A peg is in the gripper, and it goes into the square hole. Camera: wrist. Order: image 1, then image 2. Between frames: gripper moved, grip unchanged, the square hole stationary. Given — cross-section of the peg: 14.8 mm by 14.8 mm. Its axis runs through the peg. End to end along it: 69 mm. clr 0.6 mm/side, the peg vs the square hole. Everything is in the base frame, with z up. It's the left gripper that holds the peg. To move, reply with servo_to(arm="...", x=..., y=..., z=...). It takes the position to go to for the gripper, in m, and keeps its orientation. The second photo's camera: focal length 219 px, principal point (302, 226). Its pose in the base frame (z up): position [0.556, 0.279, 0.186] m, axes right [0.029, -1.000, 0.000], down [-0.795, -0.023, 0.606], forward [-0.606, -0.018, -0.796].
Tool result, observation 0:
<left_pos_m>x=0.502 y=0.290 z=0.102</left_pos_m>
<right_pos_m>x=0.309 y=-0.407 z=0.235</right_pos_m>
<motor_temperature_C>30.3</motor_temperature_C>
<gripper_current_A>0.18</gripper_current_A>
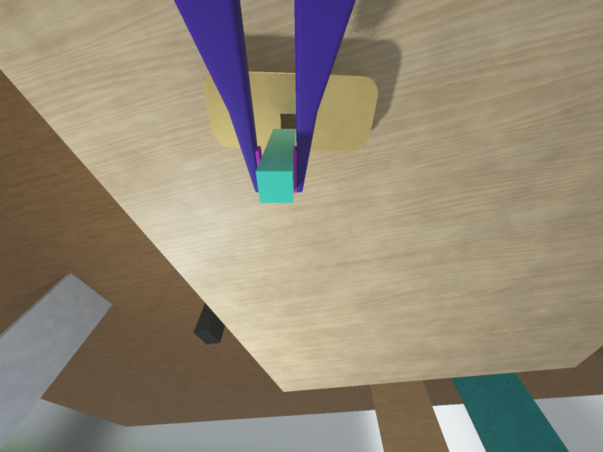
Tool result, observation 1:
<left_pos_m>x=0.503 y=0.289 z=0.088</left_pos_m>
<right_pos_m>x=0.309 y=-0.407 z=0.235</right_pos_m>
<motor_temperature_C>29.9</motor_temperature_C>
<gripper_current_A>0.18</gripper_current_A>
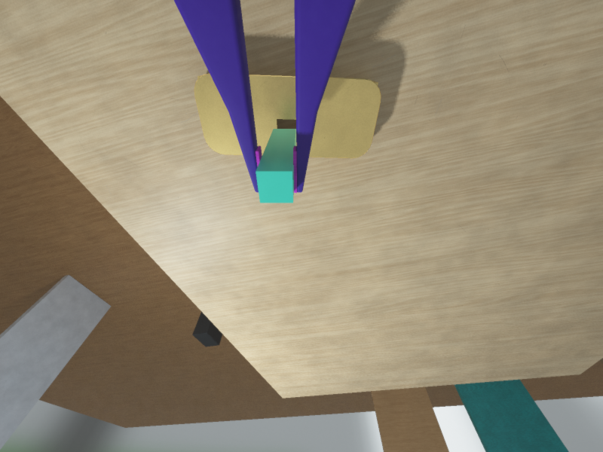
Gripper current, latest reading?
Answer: 0.18 A
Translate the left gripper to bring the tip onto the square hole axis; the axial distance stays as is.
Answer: servo_to(arm="left", x=0.503, y=0.289, z=0.088)
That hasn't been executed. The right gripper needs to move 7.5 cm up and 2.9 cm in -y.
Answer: servo_to(arm="right", x=0.309, y=-0.436, z=0.310)
